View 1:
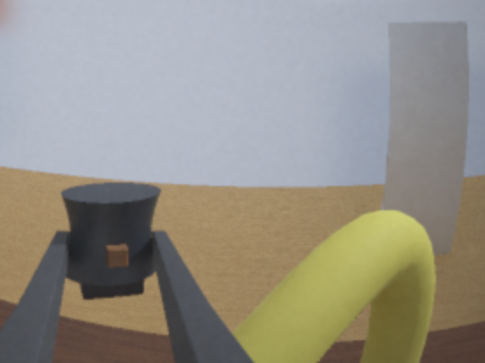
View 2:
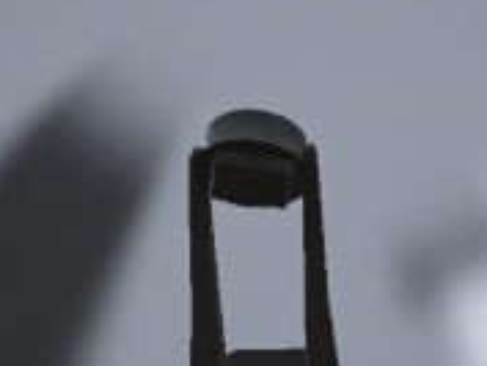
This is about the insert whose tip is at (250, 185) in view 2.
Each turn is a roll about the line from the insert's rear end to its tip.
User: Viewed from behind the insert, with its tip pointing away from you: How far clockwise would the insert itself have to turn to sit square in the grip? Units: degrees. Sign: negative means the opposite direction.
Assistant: 10.0
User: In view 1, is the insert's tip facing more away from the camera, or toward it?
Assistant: away
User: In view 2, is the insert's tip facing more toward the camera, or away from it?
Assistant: toward
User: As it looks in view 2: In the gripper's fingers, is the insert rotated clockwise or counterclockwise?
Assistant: clockwise
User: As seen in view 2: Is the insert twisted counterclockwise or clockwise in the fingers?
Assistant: clockwise
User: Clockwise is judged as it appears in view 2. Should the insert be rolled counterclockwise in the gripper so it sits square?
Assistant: yes
